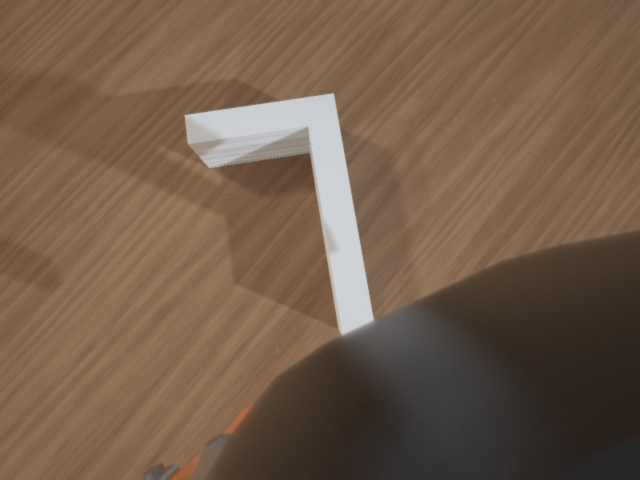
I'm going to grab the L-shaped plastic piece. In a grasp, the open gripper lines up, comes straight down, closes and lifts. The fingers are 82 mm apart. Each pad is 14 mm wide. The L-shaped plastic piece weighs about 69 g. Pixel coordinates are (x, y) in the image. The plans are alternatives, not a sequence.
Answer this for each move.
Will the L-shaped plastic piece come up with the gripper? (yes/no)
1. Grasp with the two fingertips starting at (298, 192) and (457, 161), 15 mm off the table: yes
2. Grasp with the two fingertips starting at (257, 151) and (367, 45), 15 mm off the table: no
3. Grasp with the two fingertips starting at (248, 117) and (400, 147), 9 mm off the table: no
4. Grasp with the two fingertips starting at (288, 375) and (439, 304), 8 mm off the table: no
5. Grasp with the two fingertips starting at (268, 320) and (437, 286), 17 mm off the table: yes
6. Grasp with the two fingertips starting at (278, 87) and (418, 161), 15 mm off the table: no
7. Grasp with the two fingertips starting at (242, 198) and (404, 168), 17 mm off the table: yes
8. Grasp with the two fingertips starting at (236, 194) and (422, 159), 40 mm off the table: no
